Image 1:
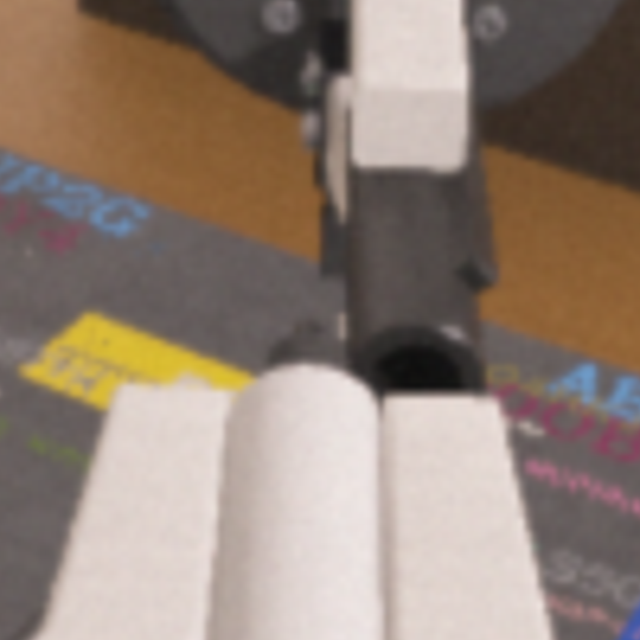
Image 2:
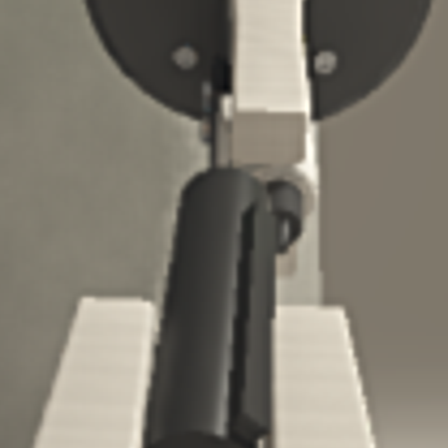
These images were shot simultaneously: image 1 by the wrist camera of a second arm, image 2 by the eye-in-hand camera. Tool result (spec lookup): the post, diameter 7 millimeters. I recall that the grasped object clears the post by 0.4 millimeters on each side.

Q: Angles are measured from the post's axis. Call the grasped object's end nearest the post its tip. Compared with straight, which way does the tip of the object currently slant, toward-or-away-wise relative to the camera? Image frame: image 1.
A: Toward the camera
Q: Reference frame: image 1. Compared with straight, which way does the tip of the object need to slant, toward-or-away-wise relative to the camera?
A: Away from the camera
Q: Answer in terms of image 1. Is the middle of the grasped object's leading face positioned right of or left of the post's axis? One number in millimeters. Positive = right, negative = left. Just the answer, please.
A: +8.6
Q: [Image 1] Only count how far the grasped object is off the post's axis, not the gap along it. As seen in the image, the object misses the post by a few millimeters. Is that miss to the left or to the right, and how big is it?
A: To the right, 8.6 mm
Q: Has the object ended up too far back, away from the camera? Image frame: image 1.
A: Yes
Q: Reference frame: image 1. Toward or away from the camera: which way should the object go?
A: Toward the camera
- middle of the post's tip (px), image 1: (308, 329)
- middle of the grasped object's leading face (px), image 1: (416, 383)
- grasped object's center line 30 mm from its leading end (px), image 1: (406, 210)
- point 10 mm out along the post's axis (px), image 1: (311, 261)
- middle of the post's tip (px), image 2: (280, 248)
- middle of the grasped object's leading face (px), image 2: (224, 205)
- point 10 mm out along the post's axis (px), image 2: (282, 292)
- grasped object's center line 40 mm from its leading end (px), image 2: (204, 411)
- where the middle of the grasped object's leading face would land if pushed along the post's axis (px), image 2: (225, 189)
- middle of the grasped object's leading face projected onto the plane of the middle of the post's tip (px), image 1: (417, 412)
